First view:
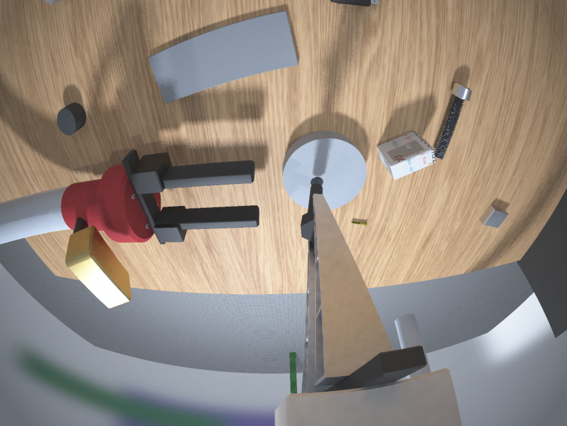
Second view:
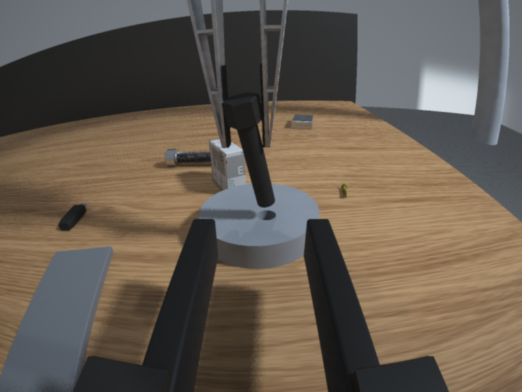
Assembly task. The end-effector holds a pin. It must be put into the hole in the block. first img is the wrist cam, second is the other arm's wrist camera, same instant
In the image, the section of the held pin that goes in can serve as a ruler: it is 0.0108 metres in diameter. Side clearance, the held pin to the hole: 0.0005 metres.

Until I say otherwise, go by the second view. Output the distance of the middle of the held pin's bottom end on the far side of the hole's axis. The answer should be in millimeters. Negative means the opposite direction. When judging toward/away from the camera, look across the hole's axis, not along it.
-2
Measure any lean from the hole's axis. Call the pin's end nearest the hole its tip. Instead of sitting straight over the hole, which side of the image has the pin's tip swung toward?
Right
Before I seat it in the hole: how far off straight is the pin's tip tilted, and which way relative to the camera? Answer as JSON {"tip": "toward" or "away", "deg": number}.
{"tip": "away", "deg": 9}
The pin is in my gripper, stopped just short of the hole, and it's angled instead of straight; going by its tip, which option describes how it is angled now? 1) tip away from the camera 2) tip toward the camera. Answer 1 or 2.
1
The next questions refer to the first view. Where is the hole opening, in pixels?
(316, 182)
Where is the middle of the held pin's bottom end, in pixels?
(316, 188)
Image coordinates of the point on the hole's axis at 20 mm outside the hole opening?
(319, 195)
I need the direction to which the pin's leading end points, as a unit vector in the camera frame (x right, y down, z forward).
[0.15, -0.51, 0.85]
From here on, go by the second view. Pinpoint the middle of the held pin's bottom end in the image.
(266, 201)
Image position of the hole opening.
(266, 215)
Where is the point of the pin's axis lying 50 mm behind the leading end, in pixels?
(246, 124)
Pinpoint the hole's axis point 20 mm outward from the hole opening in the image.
(265, 185)
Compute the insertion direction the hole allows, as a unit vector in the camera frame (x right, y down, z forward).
[0.03, 0.88, 0.47]
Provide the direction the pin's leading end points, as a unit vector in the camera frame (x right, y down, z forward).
[0.20, 0.78, 0.59]
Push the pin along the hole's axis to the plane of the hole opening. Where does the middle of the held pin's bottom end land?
(266, 216)
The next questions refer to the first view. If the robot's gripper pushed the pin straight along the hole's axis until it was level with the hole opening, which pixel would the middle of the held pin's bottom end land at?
(315, 182)
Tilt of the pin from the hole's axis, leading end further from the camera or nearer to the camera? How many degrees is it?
Further, 12 degrees
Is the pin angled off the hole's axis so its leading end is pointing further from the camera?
Yes
